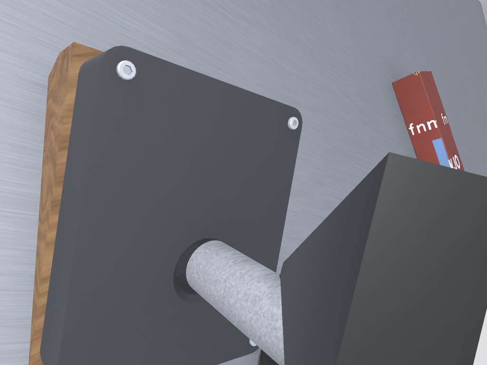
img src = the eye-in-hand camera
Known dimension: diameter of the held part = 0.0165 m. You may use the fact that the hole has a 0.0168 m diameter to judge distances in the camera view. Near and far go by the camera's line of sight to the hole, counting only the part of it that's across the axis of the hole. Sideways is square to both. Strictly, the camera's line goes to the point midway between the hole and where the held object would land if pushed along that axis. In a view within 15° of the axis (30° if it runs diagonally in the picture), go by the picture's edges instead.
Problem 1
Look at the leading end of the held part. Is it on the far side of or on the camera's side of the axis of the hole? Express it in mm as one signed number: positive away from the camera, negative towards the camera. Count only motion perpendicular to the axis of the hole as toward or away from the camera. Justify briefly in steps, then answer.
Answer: Tip at [209, 266], hole at [203, 270]
Gap along the axis ≈ 0.5 mm
Pushed straight in, it lands at [209, 265]
Its miss has a component of 2.1 px away from the camera
Scale that way ≈ 2.49 px/mm
Offset = 2.1 / 2.49 = 0.8 mm
=> 0.8
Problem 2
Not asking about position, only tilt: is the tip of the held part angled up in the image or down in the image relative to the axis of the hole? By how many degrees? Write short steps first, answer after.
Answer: Tip at [209, 266]
30 mm back along its center line: [277, 314]
If it were straight, that would be at [279, 309]
The difference has a component of 5.1 px down in the image
At about 4.38 px/mm, that's 5.1 / 4.38 = 1.2 mm
Its rear end leans asin(1.2 / 30) = 2° that way, so its tip points up in the image
=> 2 degrees up
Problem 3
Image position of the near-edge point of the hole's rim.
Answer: [184, 258]
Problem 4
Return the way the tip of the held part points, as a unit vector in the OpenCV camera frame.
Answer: [-0.61, -0.18, 0.77]
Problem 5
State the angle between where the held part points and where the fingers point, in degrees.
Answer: 40
